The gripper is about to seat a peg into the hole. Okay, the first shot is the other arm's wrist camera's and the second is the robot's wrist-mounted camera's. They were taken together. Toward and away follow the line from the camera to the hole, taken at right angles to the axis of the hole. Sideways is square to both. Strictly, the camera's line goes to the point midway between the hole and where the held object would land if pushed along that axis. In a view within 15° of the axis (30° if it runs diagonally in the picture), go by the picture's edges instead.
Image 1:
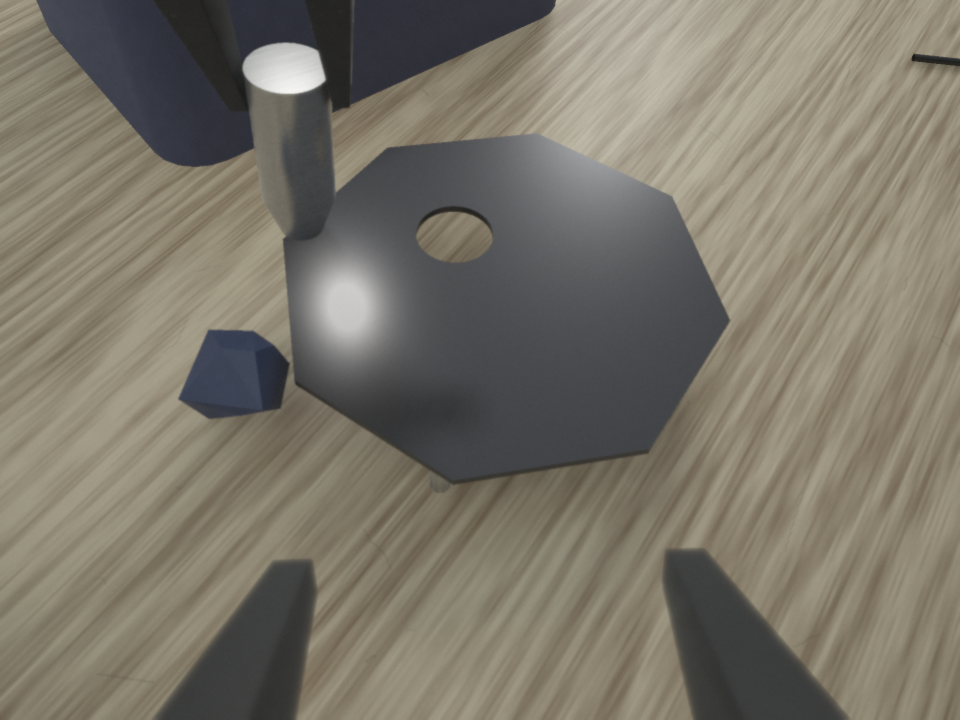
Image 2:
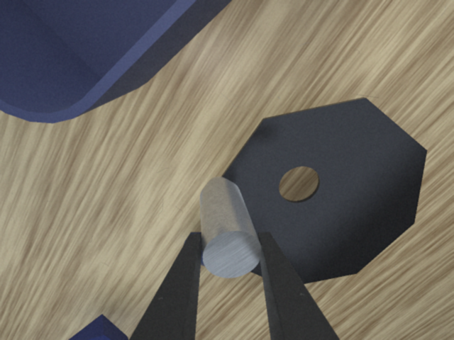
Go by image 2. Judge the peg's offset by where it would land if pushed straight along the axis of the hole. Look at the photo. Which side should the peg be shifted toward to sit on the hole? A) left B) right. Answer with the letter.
B
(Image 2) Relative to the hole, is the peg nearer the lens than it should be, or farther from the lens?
Nearer
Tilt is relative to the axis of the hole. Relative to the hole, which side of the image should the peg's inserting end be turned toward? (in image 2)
Right
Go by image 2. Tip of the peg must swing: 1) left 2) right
2
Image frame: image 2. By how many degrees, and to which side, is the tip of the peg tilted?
4° to the left
